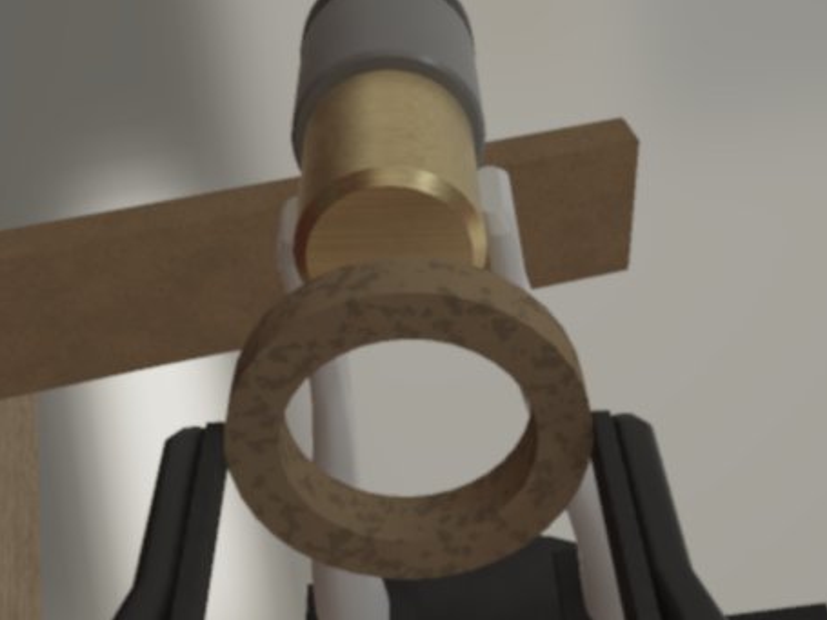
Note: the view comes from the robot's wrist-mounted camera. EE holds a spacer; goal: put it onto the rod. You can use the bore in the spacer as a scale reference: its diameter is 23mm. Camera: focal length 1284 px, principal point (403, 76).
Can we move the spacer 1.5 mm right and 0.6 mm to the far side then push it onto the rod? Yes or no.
No. That move goes the wrong way. Shift the spacer 1.5 mm left and 0.6 mm to the far side. Then guide it straight on.
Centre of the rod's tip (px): (389, 257)
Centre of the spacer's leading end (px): (407, 402)
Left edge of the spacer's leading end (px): (231, 406)
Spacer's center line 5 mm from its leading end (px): (408, 439)
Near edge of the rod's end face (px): (388, 185)
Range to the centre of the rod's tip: 14.2 cm
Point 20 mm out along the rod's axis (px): (391, 375)
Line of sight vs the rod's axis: 34°
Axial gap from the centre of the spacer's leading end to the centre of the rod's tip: 24.6 mm
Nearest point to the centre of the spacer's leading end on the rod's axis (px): (391, 407)
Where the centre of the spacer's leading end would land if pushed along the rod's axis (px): (403, 253)
